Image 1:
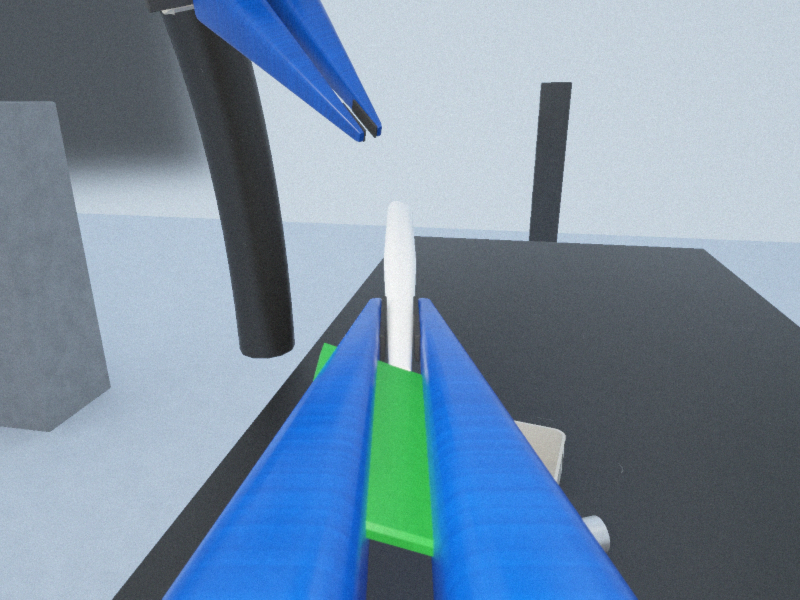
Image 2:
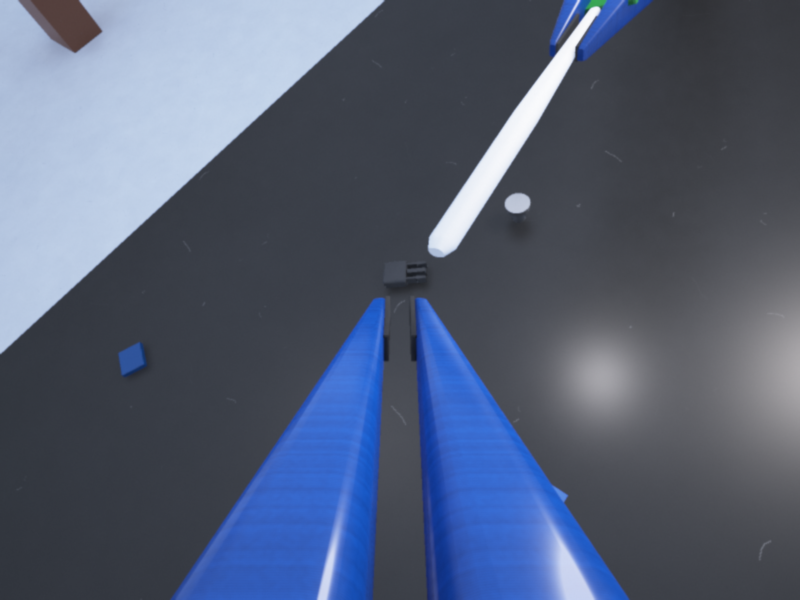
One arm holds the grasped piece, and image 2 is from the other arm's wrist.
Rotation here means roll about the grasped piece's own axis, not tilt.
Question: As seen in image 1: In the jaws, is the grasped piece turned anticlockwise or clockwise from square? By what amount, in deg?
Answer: clockwise, 20.8°

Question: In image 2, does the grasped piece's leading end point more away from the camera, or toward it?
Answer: toward

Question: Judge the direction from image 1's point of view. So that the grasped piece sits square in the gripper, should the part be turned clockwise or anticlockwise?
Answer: anticlockwise

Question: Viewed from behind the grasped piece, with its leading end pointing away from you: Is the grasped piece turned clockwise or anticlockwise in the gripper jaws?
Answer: clockwise

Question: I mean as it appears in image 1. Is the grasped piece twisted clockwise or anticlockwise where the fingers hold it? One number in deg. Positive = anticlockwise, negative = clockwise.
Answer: -20.8
